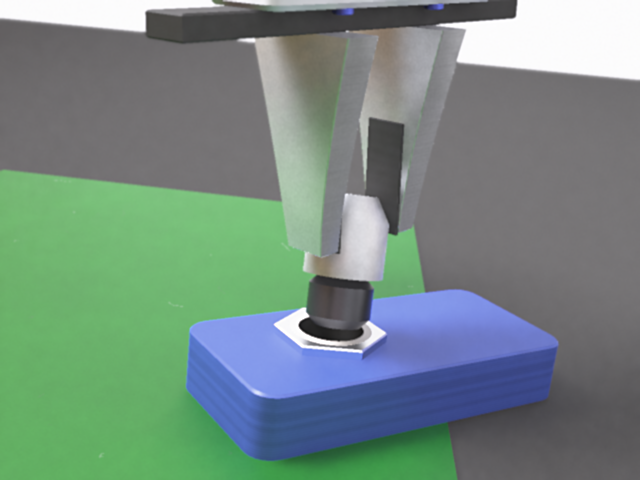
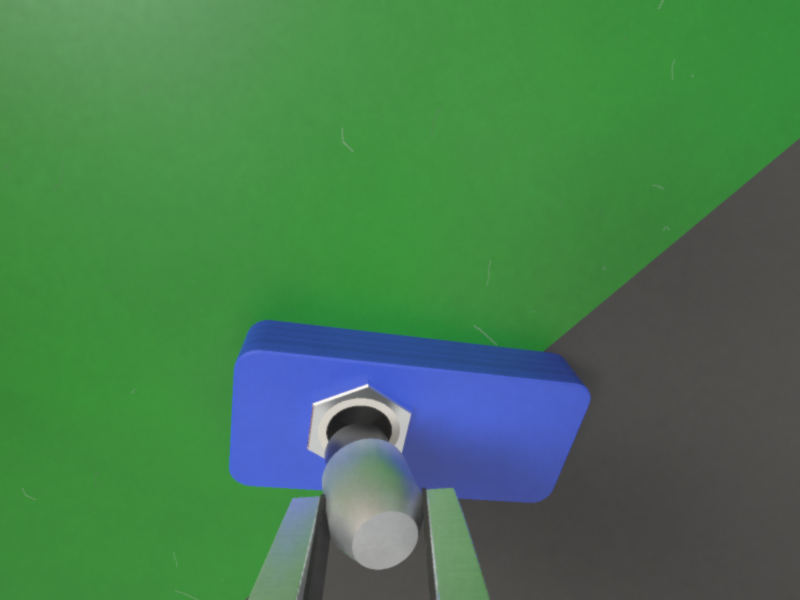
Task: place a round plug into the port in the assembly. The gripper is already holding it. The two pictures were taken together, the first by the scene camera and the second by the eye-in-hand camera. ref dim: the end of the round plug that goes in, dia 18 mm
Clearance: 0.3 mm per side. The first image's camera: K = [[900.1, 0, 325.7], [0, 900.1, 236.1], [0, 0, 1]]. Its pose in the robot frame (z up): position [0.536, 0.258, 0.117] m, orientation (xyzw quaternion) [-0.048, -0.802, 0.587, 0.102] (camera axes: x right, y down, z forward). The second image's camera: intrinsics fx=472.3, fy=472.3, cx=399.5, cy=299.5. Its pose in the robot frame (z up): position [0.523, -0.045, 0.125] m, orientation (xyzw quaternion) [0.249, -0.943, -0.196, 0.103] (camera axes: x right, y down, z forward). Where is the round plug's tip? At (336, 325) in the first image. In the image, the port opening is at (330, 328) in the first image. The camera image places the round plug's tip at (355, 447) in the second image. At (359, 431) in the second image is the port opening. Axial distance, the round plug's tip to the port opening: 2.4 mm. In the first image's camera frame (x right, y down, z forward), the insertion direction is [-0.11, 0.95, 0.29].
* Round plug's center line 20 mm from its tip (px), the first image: (345, 252)
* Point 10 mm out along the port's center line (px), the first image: (334, 294)
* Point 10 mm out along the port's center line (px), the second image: (360, 457)
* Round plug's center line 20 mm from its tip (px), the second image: (370, 492)
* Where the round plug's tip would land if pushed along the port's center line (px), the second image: (355, 441)
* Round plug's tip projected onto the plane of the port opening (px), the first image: (335, 333)
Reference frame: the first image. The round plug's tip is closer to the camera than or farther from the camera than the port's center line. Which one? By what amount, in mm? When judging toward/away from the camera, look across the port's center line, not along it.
3.2 mm closer
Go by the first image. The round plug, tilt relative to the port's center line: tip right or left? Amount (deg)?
0 degrees
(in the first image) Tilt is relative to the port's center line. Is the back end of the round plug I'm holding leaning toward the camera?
No.
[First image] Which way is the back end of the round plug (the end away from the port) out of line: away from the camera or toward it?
Away from the camera
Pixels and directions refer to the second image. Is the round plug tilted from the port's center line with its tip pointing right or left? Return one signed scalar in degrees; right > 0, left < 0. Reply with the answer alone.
-10
